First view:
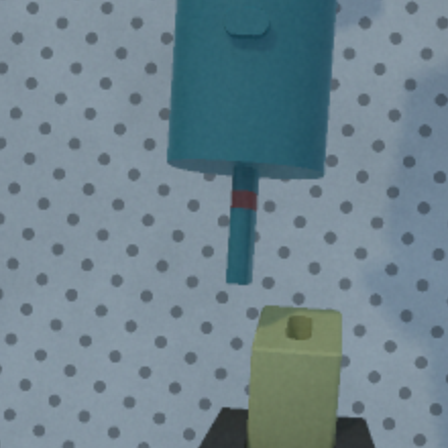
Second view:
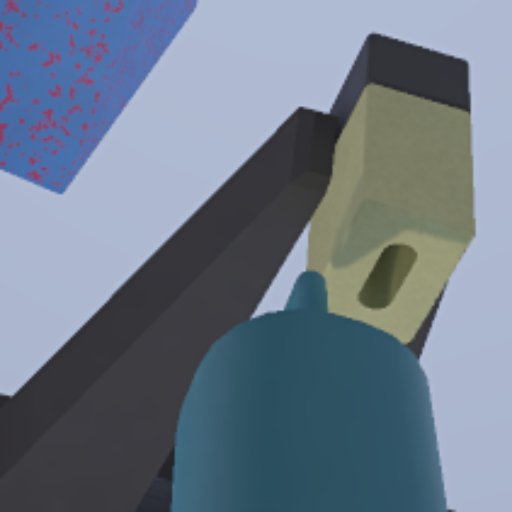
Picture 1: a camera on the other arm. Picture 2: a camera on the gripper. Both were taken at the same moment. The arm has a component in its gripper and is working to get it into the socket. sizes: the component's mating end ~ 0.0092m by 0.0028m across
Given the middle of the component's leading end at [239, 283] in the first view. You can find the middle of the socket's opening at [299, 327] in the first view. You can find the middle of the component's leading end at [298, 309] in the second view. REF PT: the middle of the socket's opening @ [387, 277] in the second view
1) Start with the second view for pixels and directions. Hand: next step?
Tilt the component's rear end 4.6 degrees to the left and 14.3 degrees further from the camera, pivoting on its tip. Shift the component 8.1 mm to the right and 1.7 mm further from the camera. Then slide it straight in.

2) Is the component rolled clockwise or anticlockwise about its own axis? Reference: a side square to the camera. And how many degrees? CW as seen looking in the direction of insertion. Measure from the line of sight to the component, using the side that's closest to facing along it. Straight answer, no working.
22.0 degrees clockwise
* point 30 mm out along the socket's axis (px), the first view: [315, 96]
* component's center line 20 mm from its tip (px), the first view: [249, 128]
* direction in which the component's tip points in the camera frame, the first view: [-0.07, 0.99, 0.07]
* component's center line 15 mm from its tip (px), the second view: [303, 421]
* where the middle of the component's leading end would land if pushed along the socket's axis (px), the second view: [302, 260]
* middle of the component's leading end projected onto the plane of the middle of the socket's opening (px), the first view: [237, 324]
